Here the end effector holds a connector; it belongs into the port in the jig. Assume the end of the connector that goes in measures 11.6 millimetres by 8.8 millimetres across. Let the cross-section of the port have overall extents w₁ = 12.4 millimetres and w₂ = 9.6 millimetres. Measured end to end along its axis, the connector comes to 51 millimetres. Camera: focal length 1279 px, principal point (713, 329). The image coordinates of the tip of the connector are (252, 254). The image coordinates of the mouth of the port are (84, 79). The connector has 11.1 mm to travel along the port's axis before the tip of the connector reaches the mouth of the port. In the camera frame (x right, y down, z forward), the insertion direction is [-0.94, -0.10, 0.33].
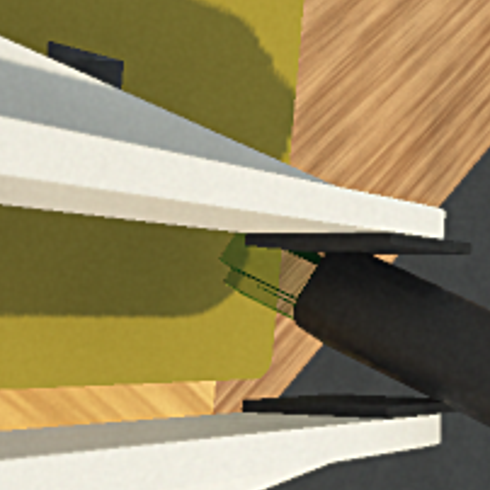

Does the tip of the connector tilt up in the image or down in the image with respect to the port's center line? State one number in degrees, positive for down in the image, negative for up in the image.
-17
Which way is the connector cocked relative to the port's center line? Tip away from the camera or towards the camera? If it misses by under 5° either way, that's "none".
none
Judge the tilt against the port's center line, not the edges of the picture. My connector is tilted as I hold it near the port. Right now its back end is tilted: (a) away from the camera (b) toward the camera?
b
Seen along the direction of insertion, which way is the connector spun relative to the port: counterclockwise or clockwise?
It's spun clockwise.
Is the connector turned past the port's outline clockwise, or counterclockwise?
clockwise
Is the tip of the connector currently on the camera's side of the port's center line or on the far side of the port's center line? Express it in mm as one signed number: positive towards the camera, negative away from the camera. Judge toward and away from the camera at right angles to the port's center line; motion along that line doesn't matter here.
-20
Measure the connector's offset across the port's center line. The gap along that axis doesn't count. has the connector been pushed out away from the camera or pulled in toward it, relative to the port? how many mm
pushed out away from the camera, 20 mm
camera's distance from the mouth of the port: 18.6 cm
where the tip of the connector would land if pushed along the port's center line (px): (189, 248)
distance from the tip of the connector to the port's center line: 30 mm
